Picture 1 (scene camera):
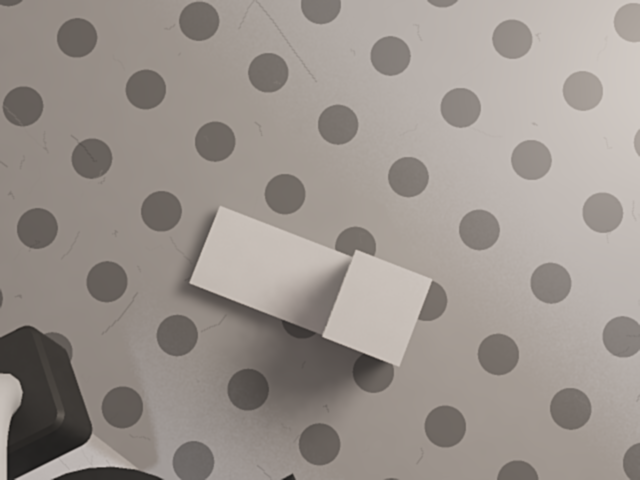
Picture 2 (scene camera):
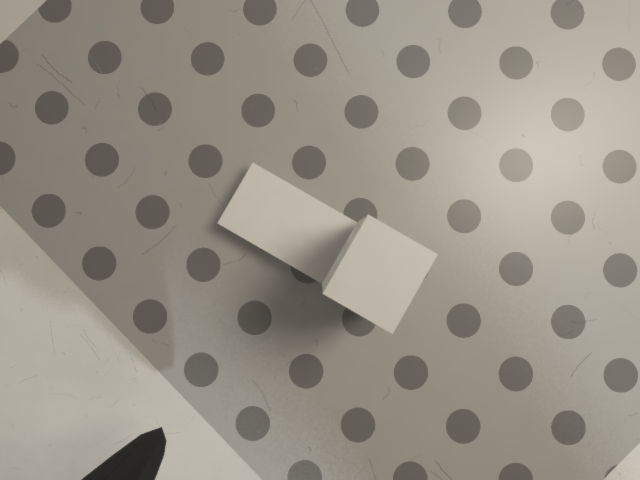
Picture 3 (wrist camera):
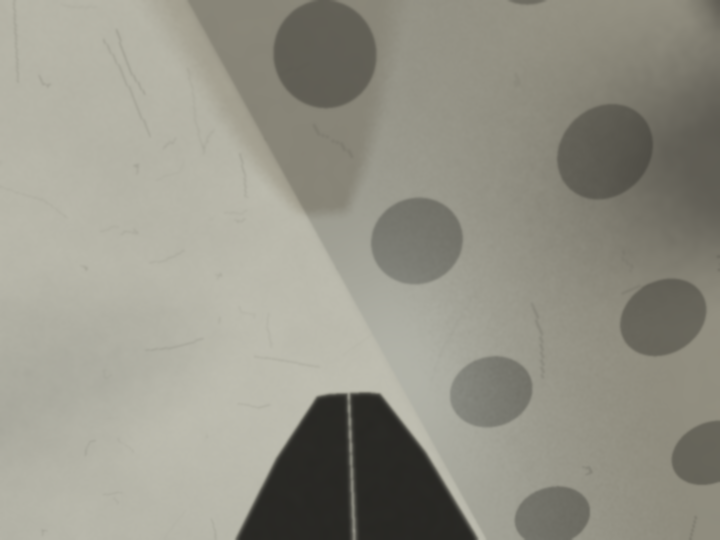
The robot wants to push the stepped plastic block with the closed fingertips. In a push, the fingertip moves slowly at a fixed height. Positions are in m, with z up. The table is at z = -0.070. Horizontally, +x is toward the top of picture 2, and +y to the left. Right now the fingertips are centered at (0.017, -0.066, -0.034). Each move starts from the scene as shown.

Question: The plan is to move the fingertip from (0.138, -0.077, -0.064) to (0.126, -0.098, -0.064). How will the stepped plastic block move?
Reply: It slides along with almost no turn.

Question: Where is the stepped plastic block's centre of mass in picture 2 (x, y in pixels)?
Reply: (348, 257)

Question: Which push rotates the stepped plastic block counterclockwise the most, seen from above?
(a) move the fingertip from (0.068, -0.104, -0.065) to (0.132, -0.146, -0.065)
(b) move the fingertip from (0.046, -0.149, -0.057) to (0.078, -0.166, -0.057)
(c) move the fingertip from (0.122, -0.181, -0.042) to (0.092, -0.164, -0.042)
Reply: (b)
